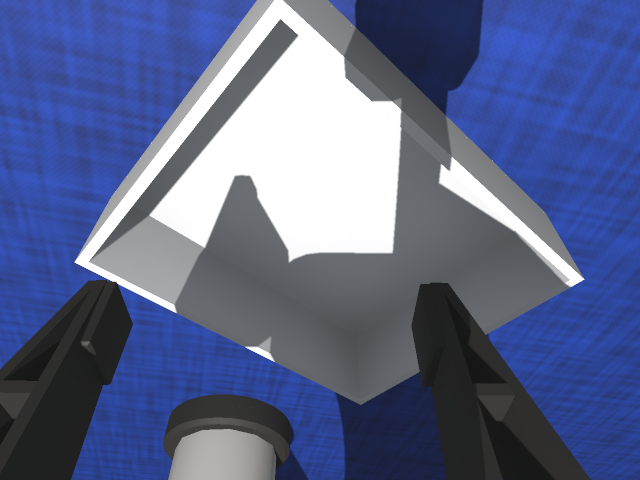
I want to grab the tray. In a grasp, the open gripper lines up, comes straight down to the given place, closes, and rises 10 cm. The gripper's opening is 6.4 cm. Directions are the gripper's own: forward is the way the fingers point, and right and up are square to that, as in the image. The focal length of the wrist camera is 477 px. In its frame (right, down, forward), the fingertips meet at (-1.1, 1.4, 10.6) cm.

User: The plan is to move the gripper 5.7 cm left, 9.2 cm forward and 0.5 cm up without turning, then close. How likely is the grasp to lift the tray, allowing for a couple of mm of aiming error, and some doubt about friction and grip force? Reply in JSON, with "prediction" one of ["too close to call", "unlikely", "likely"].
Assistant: {"prediction": "too close to call"}

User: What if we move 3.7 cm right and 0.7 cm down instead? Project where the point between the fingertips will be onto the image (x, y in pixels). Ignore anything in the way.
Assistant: (431, 325)

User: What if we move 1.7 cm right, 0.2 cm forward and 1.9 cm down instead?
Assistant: (343, 348)

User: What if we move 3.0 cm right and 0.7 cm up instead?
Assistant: (410, 281)

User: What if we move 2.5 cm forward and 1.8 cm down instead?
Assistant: (280, 279)
